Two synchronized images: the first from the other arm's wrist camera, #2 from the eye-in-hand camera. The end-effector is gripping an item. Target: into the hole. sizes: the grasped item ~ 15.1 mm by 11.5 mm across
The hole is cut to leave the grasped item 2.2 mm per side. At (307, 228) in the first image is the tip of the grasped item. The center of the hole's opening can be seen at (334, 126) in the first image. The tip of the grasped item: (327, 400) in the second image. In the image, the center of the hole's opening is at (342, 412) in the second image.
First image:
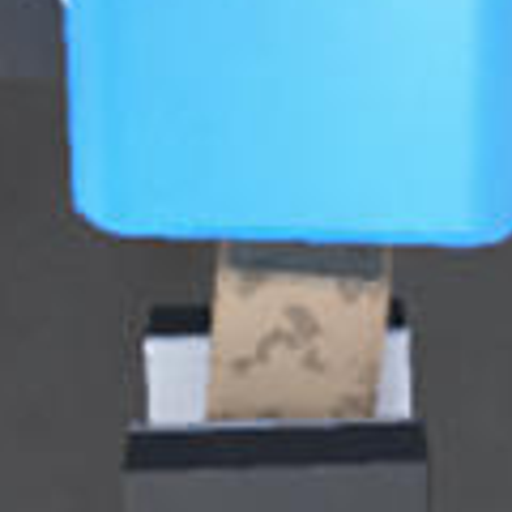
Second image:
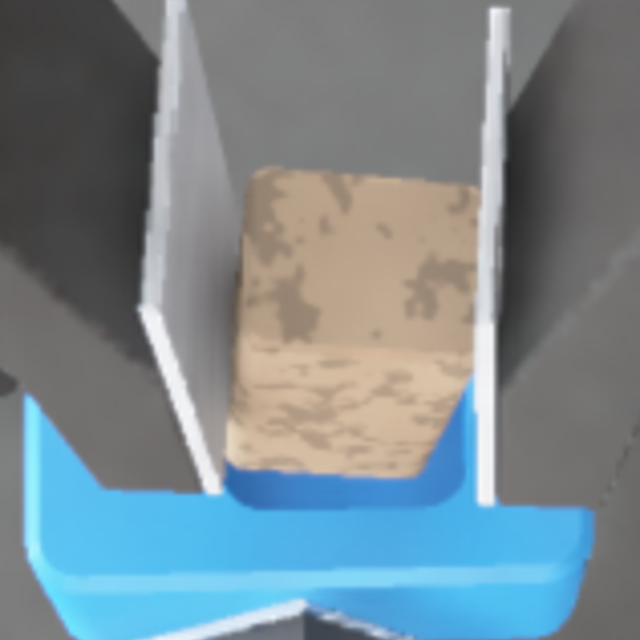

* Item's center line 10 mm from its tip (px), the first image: (294, 357)
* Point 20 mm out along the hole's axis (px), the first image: (332, 400)
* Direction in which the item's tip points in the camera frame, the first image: [0.13, -0.85, -0.50]
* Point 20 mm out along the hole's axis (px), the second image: (335, 304)
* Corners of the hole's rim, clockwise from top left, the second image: (216, 319), (463, 314), (470, 506), (219, 512)
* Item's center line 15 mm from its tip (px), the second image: (345, 337)
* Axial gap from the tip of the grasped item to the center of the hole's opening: 7 mm
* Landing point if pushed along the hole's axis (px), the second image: (329, 433)
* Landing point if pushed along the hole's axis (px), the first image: (307, 129)
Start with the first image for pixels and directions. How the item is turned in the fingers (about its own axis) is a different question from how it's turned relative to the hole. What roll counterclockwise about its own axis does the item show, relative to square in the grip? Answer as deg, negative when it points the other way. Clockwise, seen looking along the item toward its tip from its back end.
1
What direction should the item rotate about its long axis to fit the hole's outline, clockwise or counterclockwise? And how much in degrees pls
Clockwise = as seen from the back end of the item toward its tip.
3 degrees counterclockwise
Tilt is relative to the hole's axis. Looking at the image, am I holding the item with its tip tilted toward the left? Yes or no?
No
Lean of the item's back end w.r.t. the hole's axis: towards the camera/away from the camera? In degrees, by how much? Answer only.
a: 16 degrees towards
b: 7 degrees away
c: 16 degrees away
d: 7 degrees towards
b
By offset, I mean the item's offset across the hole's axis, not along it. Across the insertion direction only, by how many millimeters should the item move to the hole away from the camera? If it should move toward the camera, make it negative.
+1 mm
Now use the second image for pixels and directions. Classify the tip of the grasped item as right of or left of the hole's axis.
Left
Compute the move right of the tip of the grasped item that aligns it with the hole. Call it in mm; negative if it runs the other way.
1
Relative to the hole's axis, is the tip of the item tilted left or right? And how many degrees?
6 degrees left
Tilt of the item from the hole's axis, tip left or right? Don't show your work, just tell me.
Left
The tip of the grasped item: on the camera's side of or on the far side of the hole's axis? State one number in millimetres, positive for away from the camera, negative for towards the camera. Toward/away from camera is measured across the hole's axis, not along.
-2
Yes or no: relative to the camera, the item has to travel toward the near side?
No
